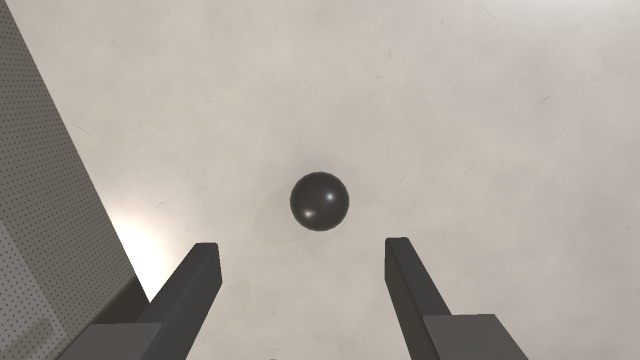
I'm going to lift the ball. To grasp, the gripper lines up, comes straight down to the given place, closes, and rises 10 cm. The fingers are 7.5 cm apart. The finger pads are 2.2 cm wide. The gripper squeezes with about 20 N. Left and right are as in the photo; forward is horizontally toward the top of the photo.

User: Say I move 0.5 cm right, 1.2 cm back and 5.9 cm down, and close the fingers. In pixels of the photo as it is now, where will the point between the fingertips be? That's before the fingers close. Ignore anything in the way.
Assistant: [314, 231]

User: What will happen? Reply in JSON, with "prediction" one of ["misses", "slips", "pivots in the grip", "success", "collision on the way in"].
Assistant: {"prediction": "slips"}

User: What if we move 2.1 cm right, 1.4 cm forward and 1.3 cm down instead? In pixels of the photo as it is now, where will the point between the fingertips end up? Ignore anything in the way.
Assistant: [345, 221]

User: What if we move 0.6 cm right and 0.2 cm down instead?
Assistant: [315, 258]
